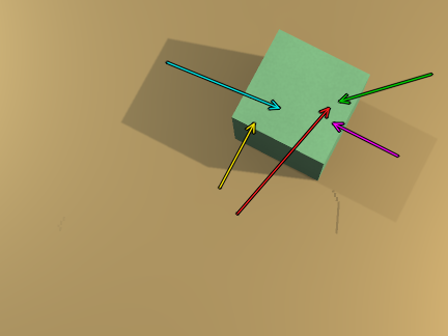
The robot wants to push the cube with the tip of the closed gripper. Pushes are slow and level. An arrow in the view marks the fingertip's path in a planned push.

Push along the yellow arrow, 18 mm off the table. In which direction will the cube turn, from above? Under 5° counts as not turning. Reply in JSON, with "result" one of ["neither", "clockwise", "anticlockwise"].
{"result": "clockwise"}
